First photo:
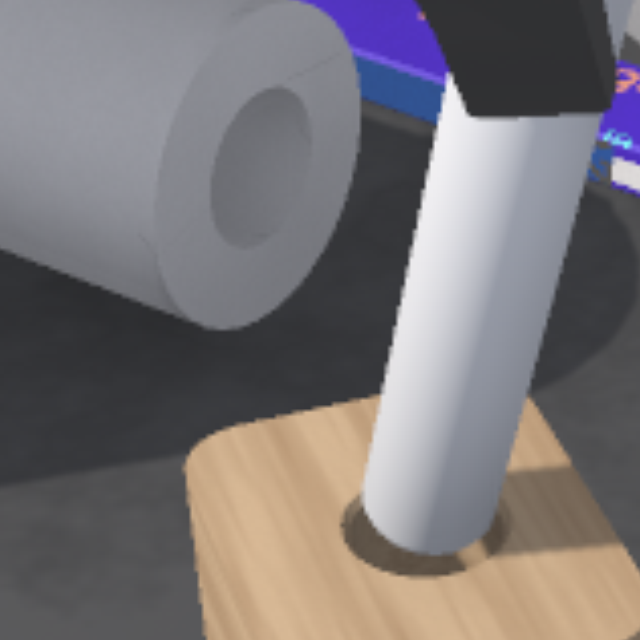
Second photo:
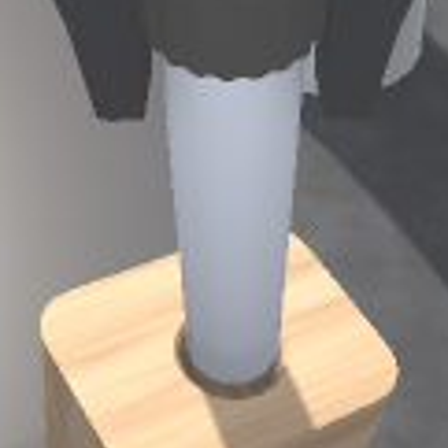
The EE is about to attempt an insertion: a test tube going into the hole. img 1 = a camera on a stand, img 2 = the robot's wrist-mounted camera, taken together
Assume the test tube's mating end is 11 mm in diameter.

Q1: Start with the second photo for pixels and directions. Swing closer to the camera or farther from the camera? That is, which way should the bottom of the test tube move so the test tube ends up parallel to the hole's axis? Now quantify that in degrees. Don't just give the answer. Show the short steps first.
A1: If it were straight, the test tube would be seen about 38° from end-on
It's seen about 25° from end-on
Its top leans 38 - 25 = 13° closer to the camera, so its bottom points farther from the camera
So: closer, 13 degrees
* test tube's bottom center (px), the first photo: (426, 509)
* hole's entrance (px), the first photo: (426, 523)
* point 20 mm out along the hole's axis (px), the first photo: (417, 322)
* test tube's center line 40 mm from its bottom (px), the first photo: (515, 137)
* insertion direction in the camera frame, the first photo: [-0.02, 0.74, 0.67]
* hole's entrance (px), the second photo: (230, 351)
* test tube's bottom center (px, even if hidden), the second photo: (233, 344)
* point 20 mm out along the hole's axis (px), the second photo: (254, 239)
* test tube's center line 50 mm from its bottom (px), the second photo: (233, 77)
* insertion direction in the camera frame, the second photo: [-0.13, 0.64, 0.76]
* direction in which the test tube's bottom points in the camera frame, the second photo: [0.00, 0.45, 0.89]
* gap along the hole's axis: 1.4 mm
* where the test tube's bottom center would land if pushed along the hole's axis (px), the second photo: (231, 352)
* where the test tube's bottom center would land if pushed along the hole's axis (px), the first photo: (427, 522)
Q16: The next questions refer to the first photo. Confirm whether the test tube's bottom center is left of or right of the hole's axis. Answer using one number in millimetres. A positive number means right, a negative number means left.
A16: 0.0
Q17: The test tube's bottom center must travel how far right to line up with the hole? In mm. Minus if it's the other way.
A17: 0.0
